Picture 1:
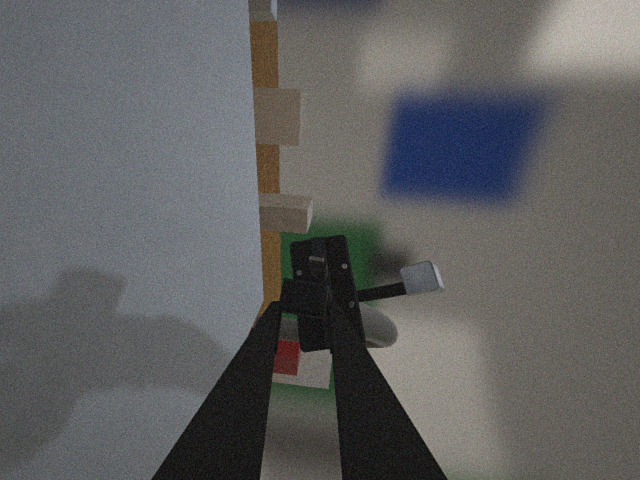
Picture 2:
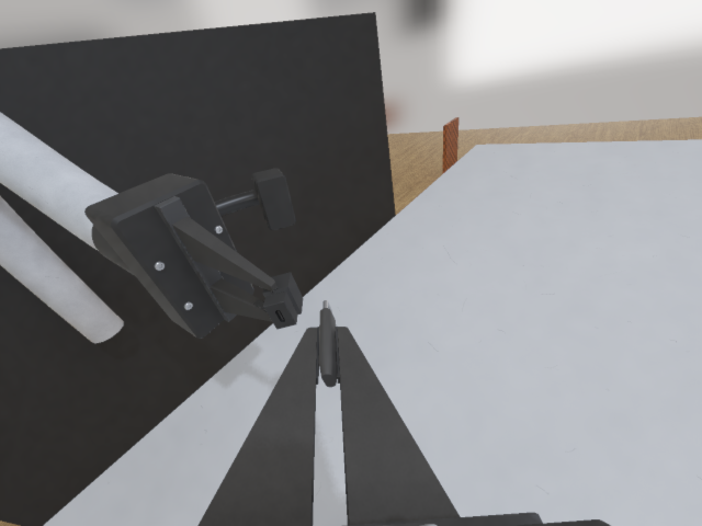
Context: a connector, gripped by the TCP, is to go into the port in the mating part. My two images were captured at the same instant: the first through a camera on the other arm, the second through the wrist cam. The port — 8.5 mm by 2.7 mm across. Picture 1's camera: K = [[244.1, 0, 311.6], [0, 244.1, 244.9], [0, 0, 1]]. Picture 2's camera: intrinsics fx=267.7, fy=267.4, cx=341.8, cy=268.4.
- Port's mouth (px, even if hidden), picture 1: [308, 303]
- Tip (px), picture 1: [316, 258]
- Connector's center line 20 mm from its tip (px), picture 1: [318, 268]
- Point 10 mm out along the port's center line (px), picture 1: [310, 306]
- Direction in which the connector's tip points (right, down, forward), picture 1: [-0.09, -0.35, -0.93]
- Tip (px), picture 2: [327, 306]
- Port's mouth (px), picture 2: [280, 316]
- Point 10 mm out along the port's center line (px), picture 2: [277, 331]
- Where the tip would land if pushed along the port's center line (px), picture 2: [327, 304]
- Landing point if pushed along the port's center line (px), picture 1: [316, 258]

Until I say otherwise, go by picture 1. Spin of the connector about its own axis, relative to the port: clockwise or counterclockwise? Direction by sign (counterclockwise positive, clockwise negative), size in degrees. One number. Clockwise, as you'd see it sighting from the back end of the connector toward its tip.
+2.1

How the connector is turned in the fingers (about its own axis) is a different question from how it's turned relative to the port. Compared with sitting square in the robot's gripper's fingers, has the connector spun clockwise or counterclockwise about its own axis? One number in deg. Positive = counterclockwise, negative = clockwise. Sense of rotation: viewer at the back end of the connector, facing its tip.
+18.9

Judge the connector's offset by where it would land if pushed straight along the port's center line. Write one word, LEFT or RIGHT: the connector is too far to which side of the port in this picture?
RIGHT

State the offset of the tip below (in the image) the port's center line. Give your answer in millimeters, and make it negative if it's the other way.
-24.4

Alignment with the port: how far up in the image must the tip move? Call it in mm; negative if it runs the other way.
-24.4

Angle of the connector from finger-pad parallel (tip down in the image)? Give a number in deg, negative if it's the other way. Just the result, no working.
0.0

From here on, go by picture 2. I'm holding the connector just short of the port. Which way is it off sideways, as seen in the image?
Right.
